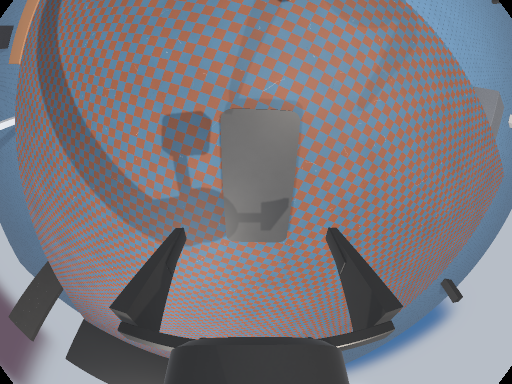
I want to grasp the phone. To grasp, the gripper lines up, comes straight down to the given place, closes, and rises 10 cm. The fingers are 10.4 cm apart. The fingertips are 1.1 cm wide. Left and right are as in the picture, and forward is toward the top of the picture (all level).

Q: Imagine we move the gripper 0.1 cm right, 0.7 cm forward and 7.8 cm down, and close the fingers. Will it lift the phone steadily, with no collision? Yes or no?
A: Yes

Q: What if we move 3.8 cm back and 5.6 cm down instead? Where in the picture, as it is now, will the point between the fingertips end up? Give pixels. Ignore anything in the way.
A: (255, 228)

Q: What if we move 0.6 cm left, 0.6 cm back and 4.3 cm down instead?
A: (249, 209)

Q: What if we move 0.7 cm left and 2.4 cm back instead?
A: (246, 258)

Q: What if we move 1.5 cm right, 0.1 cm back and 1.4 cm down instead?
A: (275, 224)

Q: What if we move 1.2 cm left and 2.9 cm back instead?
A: (240, 262)

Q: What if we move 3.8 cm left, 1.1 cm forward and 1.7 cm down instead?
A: (206, 208)

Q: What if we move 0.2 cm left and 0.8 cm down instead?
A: (252, 228)
